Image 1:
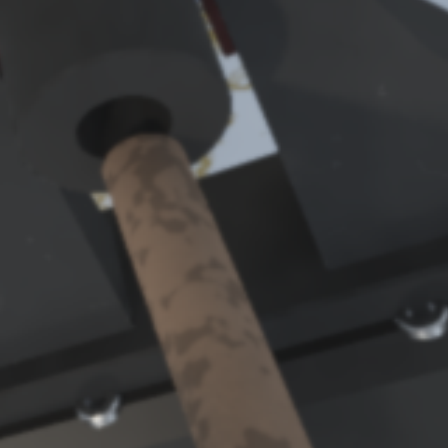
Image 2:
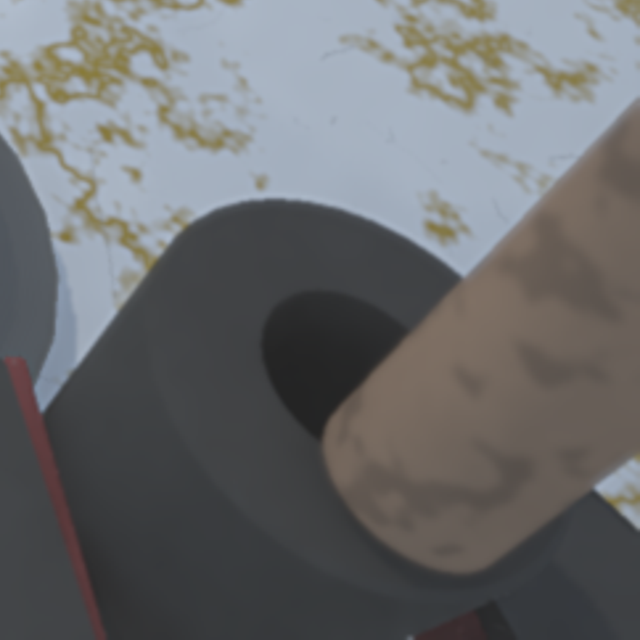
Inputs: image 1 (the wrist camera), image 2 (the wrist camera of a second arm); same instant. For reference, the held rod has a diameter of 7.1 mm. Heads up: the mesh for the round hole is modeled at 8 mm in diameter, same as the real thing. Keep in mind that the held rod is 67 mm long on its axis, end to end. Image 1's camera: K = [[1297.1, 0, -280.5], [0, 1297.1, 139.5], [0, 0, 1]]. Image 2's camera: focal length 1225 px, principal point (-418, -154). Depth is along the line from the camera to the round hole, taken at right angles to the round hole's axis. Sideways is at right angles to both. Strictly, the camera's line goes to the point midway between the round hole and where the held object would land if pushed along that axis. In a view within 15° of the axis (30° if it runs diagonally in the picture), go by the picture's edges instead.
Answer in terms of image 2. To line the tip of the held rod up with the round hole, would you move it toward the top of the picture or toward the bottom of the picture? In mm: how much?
4 mm up

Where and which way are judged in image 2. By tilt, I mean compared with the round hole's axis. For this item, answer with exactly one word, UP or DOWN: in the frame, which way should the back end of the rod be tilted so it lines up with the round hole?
DOWN

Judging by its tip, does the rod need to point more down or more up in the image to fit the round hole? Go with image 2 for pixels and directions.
up

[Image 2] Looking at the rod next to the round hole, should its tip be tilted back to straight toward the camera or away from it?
Its tip should be tilted back away from the camera.

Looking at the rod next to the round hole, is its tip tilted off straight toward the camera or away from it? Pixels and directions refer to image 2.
Its tip is tilted off toward the camera.
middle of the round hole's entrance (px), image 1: (123, 128)
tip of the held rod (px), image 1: (143, 165)
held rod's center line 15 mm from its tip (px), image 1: (191, 289)
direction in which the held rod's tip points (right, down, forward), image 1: [0.00, -0.63, 0.78]
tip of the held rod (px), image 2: (412, 482)
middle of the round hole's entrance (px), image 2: (354, 375)
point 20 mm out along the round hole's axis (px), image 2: (623, 151)
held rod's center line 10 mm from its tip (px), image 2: (546, 363)
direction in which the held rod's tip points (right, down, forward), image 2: [-0.08, 0.77, 0.63]
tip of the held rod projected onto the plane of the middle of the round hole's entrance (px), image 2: (405, 487)
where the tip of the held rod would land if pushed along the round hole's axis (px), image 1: (142, 159)
